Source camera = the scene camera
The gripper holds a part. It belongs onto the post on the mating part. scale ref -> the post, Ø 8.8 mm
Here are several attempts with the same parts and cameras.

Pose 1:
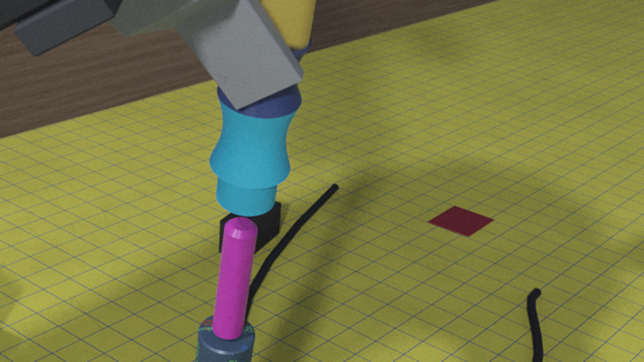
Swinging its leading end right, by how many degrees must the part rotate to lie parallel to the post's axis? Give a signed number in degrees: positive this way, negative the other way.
0
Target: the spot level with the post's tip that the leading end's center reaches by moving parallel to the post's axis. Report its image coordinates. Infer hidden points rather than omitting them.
(241, 223)
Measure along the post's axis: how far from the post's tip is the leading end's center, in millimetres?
8.7 mm

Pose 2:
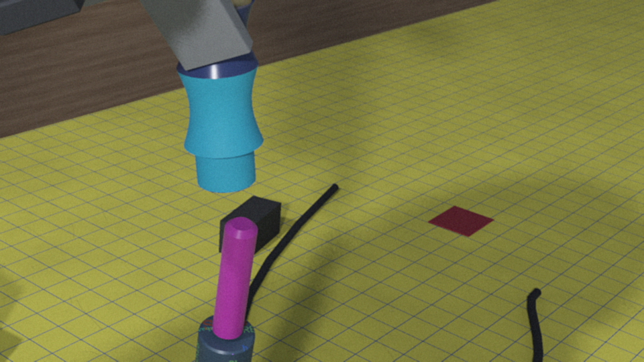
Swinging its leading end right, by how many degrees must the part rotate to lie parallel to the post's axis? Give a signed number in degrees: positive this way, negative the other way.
-11
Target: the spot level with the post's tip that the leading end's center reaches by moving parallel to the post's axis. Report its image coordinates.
(223, 207)
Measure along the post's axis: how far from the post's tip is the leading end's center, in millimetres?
9.0 mm

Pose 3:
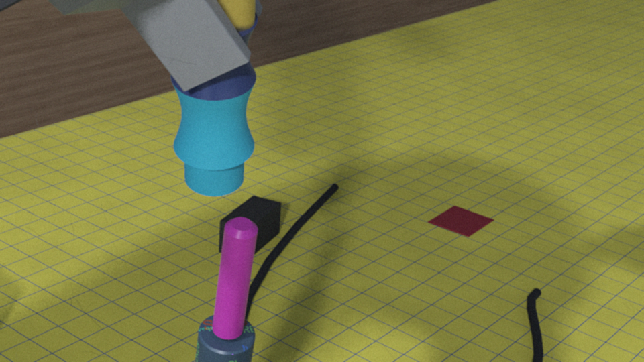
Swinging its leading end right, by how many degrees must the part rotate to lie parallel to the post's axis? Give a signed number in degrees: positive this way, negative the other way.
-5
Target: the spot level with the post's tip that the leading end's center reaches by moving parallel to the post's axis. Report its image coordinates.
(211, 208)
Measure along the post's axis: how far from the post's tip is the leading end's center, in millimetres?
10.1 mm

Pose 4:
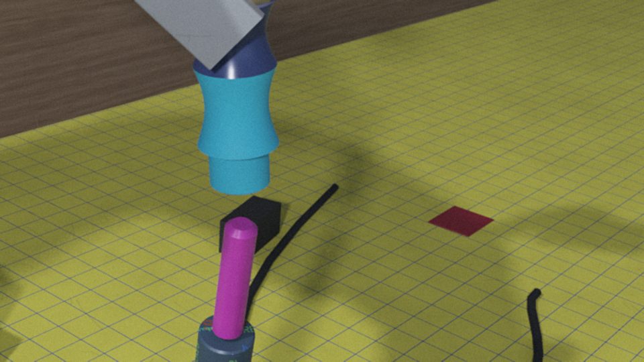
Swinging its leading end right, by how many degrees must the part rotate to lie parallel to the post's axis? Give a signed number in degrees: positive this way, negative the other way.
-9
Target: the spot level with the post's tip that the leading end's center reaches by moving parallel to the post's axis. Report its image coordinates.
(234, 222)
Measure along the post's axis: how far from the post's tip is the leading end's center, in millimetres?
13.6 mm

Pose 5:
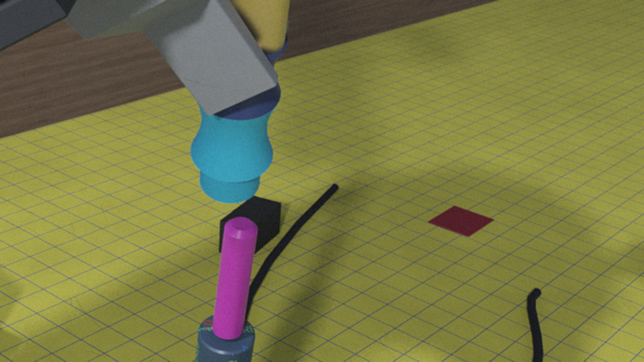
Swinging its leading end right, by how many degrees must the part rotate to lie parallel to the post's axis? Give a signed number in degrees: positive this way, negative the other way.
-1
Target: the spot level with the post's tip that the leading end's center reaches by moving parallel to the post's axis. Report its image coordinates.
(224, 220)
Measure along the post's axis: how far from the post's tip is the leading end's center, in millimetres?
13.0 mm

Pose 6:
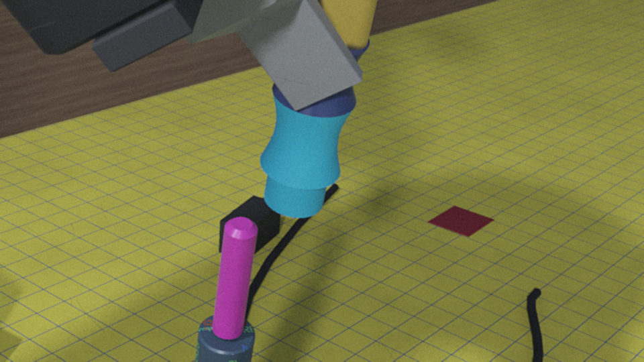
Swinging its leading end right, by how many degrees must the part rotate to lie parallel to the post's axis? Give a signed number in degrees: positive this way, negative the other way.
1
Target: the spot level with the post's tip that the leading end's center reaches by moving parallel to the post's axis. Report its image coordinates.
(287, 232)
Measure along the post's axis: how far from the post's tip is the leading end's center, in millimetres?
10.8 mm

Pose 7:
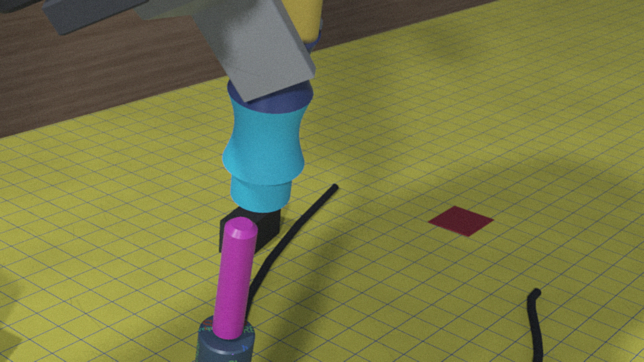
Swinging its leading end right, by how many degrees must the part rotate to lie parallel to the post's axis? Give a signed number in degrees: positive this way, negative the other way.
-2
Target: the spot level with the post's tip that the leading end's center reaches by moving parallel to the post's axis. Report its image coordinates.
(254, 230)
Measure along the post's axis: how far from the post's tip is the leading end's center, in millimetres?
12.1 mm

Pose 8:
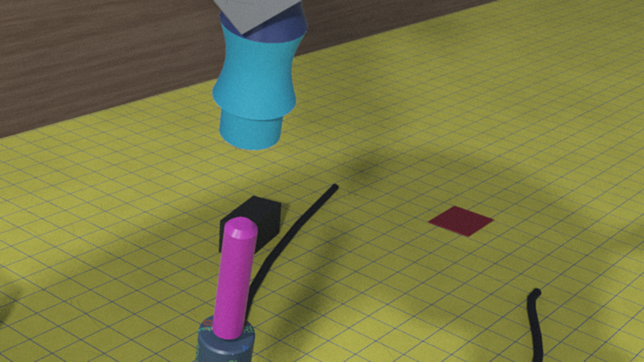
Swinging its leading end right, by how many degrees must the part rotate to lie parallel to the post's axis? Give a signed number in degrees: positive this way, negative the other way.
0
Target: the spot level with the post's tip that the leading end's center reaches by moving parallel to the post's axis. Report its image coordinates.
(238, 216)
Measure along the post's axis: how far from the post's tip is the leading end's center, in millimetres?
27.1 mm
